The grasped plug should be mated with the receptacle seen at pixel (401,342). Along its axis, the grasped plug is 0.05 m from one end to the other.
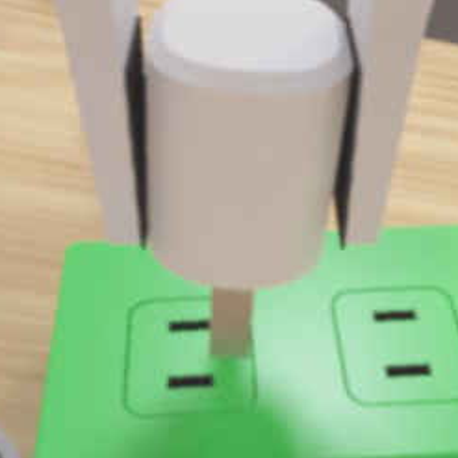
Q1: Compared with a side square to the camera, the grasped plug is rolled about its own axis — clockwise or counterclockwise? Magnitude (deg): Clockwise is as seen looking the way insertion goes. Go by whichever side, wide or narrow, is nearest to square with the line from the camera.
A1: Counterclockwise, 2.1 deg

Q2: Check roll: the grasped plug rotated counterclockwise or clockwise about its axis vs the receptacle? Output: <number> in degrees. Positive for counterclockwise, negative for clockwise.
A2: -2.8

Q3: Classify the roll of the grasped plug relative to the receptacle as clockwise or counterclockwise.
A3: Clockwise

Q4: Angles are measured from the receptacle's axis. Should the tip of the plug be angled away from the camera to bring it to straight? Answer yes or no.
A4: yes

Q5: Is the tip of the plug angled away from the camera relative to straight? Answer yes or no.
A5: no

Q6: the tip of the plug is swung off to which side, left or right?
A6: left

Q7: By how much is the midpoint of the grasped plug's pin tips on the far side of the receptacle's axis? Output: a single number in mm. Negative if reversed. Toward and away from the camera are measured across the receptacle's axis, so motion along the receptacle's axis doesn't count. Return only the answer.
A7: -6

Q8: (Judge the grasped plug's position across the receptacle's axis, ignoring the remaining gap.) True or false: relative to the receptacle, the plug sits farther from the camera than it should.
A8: False
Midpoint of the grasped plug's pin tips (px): (228, 328)
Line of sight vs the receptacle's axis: 43.9 deg
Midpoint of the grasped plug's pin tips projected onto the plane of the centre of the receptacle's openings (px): (230, 358)
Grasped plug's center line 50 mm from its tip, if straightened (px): (215, 39)
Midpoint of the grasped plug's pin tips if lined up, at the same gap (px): (405, 312)
